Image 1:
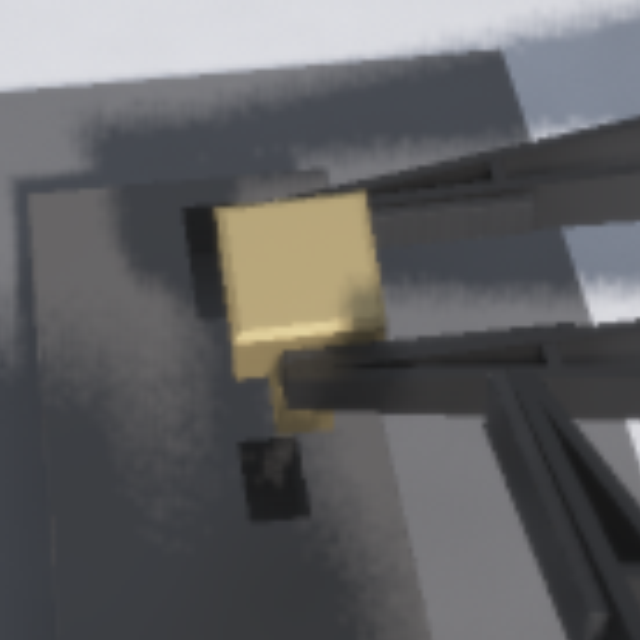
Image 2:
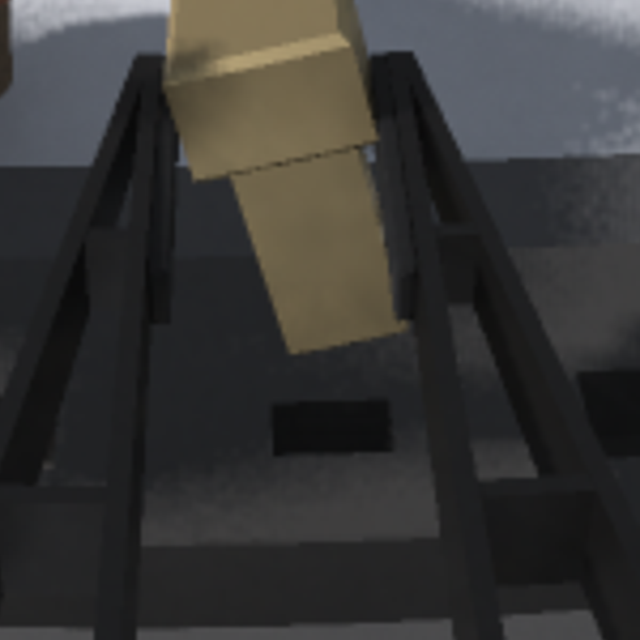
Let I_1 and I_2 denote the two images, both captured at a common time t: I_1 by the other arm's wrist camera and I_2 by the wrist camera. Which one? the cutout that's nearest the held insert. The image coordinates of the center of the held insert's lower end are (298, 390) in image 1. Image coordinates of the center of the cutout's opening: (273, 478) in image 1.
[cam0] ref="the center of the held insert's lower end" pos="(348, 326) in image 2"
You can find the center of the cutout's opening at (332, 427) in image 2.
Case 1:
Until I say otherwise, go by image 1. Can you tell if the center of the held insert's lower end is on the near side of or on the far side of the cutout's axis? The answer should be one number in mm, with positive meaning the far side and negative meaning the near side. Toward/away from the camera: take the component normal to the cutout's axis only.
+1.8
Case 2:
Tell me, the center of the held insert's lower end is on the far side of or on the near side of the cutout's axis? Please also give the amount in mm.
far side, 1.8 mm
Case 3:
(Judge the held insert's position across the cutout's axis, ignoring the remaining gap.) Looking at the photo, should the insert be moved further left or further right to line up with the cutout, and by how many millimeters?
Further left, 2.9 mm
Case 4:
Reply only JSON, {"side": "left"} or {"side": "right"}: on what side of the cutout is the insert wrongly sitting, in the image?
{"side": "right"}
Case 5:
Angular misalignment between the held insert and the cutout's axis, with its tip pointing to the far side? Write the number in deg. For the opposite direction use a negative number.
+14
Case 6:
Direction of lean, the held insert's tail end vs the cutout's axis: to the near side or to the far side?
near side
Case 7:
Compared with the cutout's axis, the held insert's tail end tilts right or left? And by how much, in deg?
left, 1°
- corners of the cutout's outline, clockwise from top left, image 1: (237, 441), (296, 435), (311, 517), (249, 523)
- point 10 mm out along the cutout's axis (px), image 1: (275, 437)
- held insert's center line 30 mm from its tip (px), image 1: (299, 296)
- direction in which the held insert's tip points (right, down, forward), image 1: [0.06, 0.50, 0.86]
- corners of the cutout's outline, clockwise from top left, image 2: (270, 402), (389, 399), (395, 451), (273, 455)
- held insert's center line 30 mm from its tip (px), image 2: (278, 94)
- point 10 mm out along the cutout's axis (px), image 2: (333, 364)
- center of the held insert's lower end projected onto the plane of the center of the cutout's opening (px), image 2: (345, 446)
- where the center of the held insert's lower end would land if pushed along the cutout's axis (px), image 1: (294, 468)
